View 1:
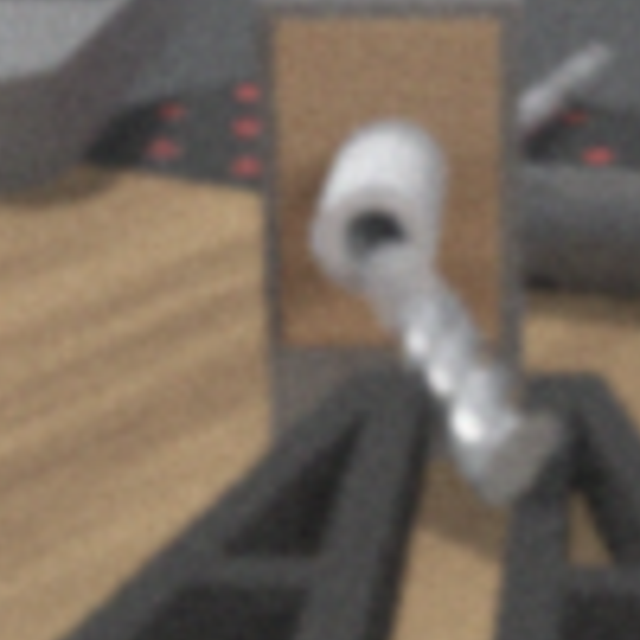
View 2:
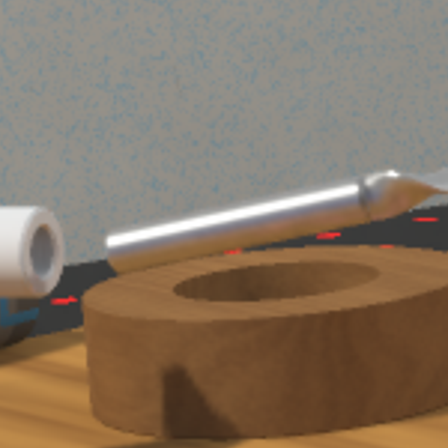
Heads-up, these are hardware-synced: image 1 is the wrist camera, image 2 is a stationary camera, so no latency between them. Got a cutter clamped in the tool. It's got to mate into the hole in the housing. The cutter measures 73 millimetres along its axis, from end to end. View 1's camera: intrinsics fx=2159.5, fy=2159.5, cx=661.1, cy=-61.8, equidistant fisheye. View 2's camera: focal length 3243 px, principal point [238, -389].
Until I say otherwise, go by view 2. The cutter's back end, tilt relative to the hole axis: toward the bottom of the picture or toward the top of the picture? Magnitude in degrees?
11 deg up
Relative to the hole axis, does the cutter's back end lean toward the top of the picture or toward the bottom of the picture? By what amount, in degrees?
11 deg up
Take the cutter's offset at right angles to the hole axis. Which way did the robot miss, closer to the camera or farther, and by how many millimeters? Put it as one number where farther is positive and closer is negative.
+2.4 mm
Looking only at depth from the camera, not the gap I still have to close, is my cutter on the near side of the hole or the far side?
It's on the far side.
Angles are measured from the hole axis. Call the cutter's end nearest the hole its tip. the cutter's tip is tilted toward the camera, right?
yes
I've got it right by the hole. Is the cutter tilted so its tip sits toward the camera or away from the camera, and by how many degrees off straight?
Tip toward the camera, 7°
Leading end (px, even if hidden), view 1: [395, 275]
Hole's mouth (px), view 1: [374, 242]
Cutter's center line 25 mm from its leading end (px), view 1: [424, 319]
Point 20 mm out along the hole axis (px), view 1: [355, 313]
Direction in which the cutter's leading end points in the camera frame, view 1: [-0.20, 0.03, 0.98]
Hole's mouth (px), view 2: [44, 252]
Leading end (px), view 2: [113, 252]
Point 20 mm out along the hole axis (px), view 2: [193, 251]
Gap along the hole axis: 0.0081 m
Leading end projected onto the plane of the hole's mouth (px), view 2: [54, 252]
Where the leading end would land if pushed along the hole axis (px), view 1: [400, 247]
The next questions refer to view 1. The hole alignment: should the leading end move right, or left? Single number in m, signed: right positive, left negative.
-0.0024
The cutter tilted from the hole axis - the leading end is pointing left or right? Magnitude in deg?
6 deg left
